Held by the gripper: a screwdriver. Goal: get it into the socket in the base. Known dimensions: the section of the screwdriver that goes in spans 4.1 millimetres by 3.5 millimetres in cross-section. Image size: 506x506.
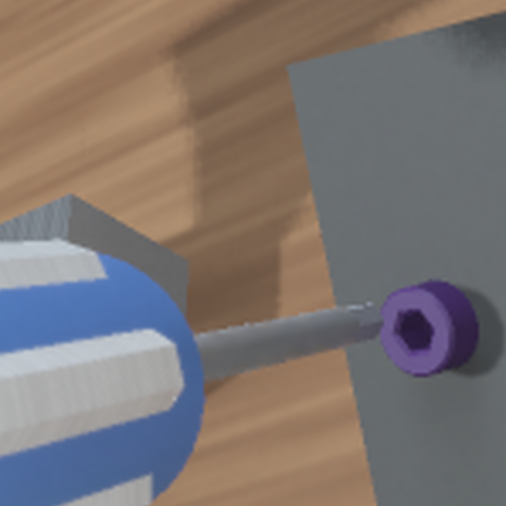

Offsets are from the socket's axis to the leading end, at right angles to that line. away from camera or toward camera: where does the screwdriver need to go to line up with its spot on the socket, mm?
away from camera, 1 mm
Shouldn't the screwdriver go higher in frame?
No
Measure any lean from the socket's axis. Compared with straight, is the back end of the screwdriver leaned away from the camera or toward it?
Toward the camera
